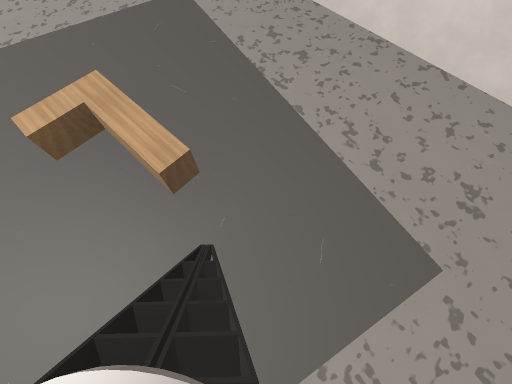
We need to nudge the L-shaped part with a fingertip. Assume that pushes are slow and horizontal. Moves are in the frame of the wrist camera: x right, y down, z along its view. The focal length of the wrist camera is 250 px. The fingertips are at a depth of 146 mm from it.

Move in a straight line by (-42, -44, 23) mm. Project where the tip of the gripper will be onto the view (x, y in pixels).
(151, 175)

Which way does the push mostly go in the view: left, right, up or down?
up

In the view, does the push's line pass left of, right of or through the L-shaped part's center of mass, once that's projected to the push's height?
Through it

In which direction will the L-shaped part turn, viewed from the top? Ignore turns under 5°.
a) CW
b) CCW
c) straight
c
